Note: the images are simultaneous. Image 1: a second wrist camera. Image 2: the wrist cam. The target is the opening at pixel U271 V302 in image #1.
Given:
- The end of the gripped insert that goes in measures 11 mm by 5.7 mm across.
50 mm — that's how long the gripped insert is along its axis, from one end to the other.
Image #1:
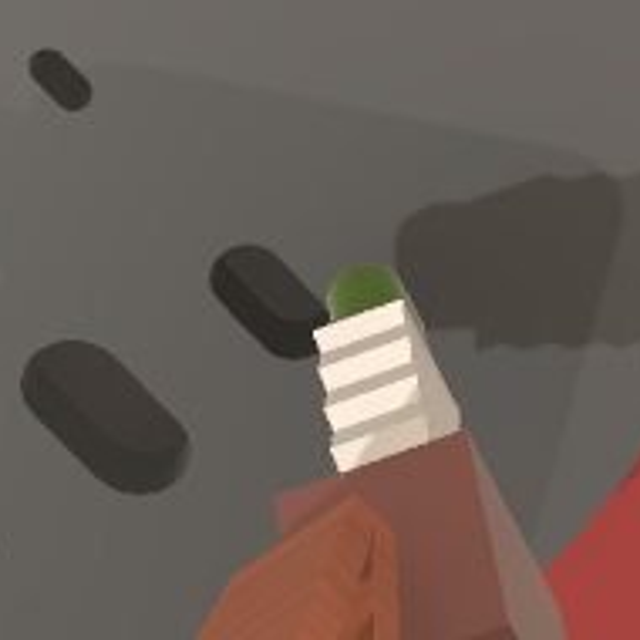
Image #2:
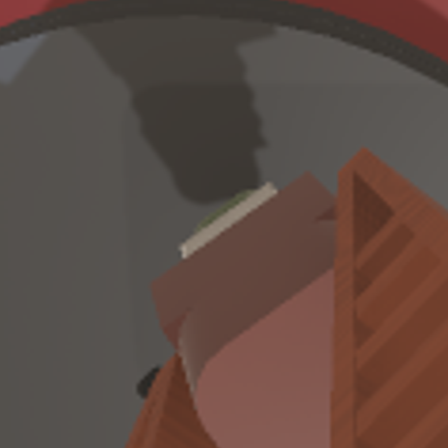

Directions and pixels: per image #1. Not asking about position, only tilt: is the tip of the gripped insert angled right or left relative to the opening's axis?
left
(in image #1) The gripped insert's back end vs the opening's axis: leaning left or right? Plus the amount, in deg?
10.1 deg right
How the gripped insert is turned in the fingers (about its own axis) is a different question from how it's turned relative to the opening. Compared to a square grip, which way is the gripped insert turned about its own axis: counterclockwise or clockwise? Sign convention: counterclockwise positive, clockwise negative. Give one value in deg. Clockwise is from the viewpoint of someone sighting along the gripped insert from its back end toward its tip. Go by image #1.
-18.7
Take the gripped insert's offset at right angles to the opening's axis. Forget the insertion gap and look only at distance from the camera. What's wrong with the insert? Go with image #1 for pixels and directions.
Too close to the camera.
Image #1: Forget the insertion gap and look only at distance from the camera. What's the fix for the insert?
Move it away from the camera.
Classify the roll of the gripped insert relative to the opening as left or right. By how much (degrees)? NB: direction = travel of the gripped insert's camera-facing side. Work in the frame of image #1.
18.4 deg right
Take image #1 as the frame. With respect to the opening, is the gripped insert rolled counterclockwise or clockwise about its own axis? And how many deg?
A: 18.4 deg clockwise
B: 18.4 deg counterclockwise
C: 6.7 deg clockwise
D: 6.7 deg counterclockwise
A
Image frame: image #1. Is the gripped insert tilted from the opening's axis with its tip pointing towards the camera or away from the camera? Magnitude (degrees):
13.7 deg towards
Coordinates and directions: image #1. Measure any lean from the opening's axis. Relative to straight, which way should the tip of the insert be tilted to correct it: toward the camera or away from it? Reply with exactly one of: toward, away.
away
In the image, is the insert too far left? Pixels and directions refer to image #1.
No
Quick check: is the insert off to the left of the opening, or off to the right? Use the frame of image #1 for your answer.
It's off to the right.
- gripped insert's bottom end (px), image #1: [376, 310]
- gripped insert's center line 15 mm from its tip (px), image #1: [406, 469]
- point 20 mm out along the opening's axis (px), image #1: [252, 461]
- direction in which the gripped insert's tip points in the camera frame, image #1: [-0.16, -0.55, 0.82]
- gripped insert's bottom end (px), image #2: [233, 222]
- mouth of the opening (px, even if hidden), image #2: [263, 260]
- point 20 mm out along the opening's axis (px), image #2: [257, 343]
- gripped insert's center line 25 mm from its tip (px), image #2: [267, 281]
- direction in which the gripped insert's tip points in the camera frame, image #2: [-0.20, -0.11, 0.97]
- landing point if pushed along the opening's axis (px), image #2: [234, 208]
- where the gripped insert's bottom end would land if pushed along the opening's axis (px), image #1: [377, 281]
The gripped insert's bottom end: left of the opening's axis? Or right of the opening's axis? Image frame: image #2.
left
